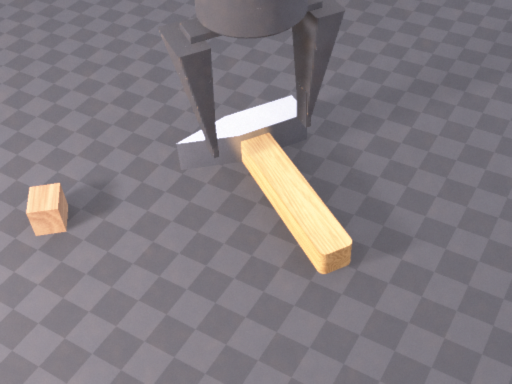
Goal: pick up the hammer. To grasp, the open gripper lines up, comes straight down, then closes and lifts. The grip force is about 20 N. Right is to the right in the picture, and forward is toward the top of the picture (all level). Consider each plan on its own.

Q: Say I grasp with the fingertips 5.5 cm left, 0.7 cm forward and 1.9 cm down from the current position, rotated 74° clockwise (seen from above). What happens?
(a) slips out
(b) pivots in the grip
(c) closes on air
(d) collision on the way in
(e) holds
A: b

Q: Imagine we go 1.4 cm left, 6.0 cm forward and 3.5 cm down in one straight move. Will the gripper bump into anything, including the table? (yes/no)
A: yes

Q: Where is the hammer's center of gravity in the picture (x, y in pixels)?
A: [255, 137]
